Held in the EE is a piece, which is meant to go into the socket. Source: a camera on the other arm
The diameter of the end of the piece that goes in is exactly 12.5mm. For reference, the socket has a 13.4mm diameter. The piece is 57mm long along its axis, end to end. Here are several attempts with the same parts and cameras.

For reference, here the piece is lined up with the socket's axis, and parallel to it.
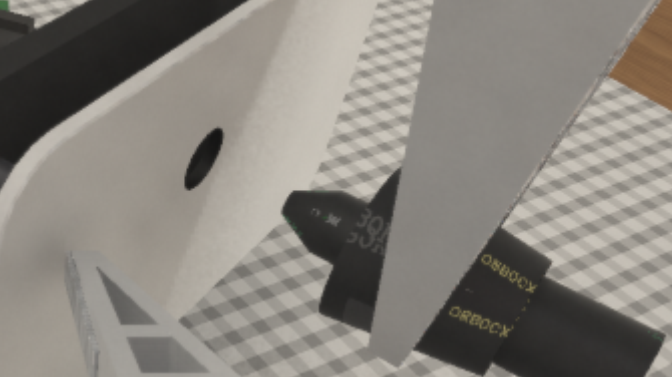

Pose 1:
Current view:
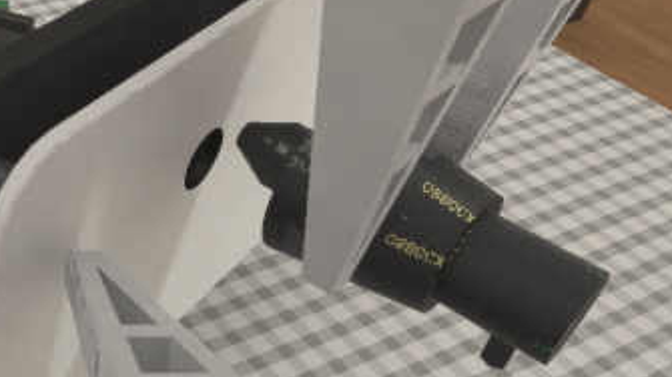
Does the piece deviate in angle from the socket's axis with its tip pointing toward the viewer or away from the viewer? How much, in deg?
away, 4°

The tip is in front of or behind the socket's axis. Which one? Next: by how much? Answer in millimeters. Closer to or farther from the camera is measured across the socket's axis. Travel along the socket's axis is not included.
in front, 9.1 mm

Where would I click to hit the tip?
[244, 134]

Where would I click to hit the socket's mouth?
[204, 159]

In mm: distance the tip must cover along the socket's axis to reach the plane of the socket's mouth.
7.4 mm

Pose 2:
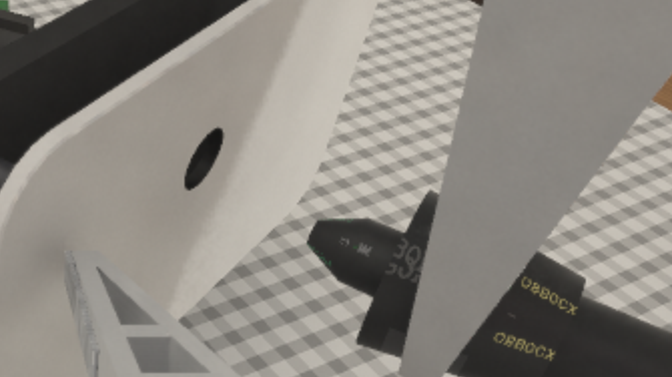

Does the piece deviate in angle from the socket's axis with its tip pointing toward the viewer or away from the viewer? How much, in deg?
toward, 4°

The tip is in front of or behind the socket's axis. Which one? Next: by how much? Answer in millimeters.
behind, 2.0 mm

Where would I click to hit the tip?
[312, 231]

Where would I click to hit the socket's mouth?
[204, 159]

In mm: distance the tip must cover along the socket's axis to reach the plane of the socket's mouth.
23.5 mm

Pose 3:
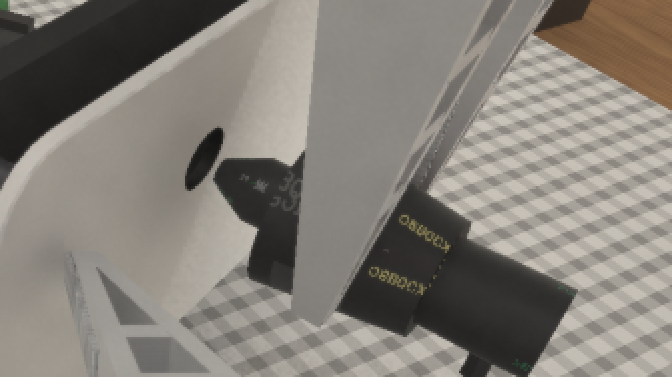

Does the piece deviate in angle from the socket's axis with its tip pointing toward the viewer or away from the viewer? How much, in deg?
0°

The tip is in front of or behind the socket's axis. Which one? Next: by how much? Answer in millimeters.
in front, 5.0 mm

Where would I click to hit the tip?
[220, 171]

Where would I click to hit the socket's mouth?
[204, 159]

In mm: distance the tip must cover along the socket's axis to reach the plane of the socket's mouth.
5.5 mm

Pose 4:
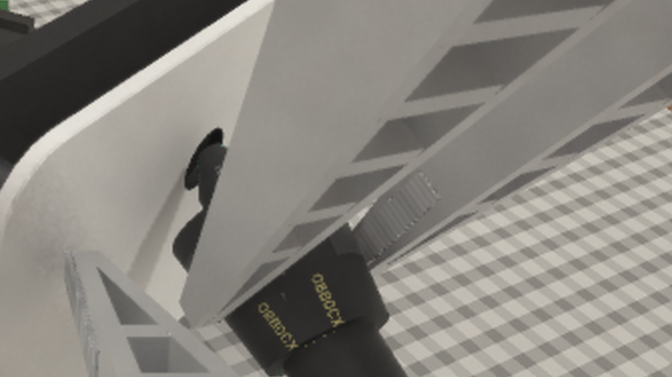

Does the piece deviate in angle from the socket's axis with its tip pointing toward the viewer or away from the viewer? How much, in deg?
away, 9°

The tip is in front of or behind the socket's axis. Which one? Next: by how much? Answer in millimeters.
in front, 6.5 mm

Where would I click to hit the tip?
[210, 151]

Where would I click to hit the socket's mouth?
[204, 159]

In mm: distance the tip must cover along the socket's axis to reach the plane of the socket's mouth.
2.6 mm

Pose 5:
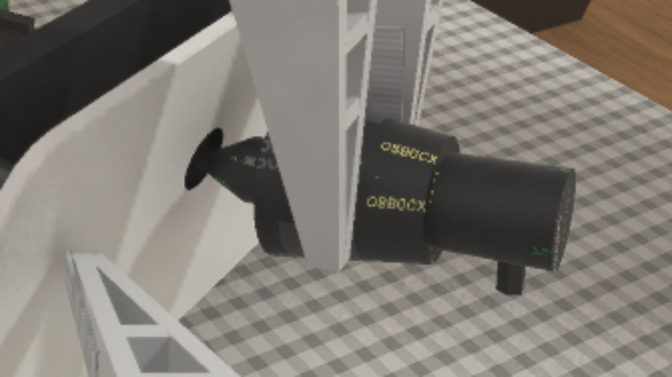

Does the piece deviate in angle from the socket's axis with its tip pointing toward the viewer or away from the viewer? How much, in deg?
away, 7°

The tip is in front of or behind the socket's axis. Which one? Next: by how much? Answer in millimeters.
in front, 0.1 mm

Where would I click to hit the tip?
[213, 163]

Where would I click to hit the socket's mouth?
[204, 159]

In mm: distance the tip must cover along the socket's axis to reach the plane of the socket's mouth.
2.1 mm

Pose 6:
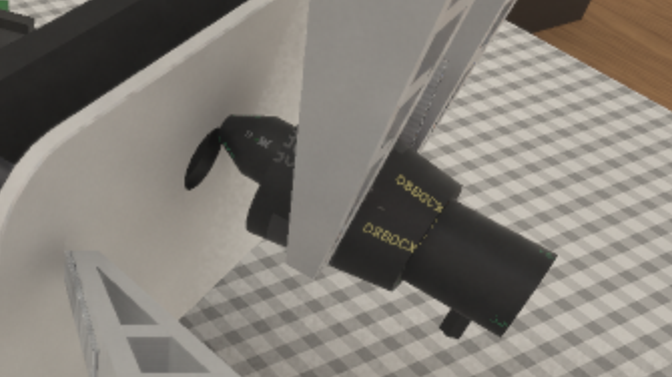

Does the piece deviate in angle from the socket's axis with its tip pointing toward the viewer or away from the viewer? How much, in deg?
toward, 2°

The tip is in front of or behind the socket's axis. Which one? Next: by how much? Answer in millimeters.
behind, 0.6 mm

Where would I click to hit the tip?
[224, 126]

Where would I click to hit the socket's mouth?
[204, 159]

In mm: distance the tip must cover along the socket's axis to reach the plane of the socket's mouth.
0.3 mm
